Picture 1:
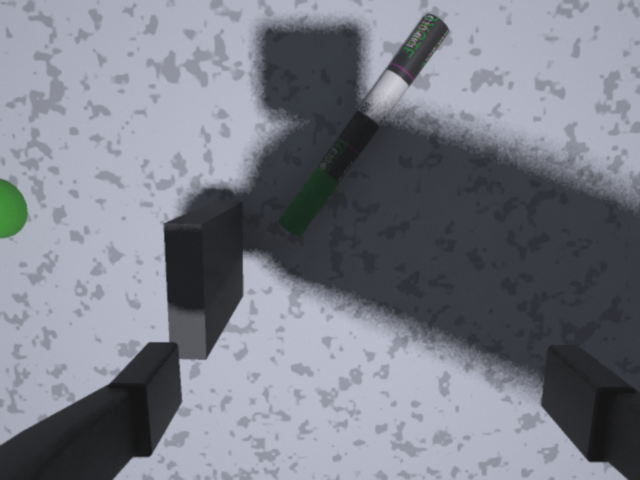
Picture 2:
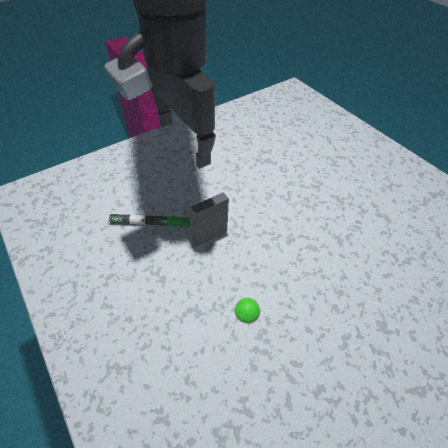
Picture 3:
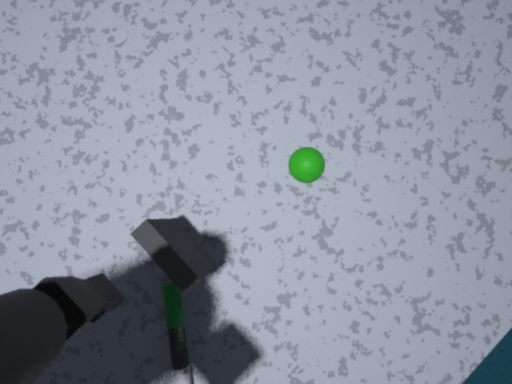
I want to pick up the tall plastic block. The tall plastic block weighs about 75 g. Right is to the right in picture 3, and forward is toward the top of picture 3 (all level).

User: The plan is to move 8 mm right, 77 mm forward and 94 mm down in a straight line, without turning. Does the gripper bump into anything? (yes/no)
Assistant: no
